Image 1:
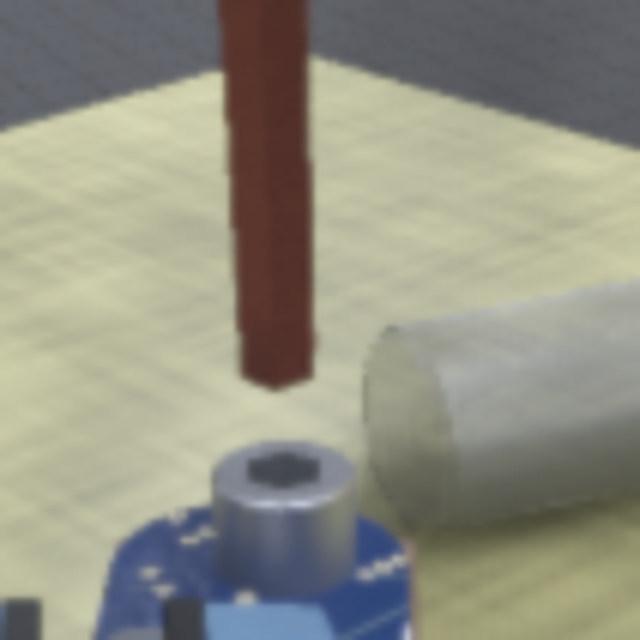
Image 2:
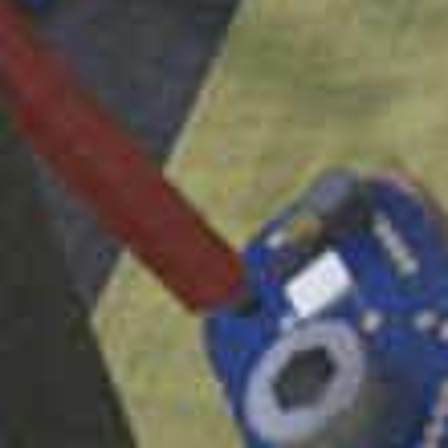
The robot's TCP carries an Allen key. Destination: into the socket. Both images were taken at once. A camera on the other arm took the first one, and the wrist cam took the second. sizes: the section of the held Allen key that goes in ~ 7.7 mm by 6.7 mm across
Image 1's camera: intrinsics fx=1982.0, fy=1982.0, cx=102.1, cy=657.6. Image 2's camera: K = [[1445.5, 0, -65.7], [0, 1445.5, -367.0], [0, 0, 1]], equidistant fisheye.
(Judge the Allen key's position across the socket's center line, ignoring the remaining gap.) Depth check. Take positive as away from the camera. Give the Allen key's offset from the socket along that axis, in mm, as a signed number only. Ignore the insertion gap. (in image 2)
+4.0
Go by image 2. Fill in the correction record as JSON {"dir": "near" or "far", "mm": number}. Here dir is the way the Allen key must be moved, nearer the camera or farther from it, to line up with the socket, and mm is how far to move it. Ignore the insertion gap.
{"dir": "near", "mm": 4.0}
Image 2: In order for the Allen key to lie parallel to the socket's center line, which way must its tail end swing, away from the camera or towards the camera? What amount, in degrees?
17° towards
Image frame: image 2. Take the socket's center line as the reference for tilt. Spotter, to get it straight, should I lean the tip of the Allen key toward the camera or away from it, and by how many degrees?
Away from the camera, 17°
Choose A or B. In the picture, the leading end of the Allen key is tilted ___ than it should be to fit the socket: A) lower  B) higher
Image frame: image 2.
A
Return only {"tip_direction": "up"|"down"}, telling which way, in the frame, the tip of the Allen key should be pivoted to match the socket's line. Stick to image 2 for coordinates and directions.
{"tip_direction": "up"}
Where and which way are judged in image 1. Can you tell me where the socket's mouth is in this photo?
x=283, y=470
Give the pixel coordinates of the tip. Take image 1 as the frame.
x=278, y=368
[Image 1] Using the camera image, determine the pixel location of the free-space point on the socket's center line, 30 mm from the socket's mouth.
x=280, y=167
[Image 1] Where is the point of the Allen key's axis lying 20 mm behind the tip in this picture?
x=271, y=189
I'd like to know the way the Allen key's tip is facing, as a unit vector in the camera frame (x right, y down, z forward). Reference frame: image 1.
[0.10, 0.63, 0.77]
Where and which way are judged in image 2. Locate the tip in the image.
x=220, y=290
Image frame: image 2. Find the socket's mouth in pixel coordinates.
x=303, y=378
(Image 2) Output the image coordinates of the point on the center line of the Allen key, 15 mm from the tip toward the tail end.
x=120, y=183
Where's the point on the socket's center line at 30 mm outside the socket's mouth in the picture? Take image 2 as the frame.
x=118, y=221
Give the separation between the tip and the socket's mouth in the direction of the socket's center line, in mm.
12.6
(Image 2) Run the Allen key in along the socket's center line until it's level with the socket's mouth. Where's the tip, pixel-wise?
x=291, y=350
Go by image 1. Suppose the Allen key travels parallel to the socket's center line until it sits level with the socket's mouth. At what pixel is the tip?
x=279, y=490
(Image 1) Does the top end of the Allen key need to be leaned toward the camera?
No
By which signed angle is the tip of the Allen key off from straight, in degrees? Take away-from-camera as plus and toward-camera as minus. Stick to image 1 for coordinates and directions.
+18°
